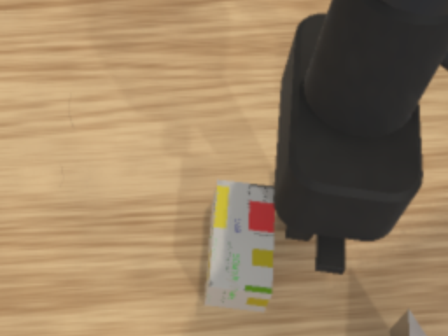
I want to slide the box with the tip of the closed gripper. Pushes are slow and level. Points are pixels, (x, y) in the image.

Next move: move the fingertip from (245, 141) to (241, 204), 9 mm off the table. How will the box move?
It slides along with almost no turn.
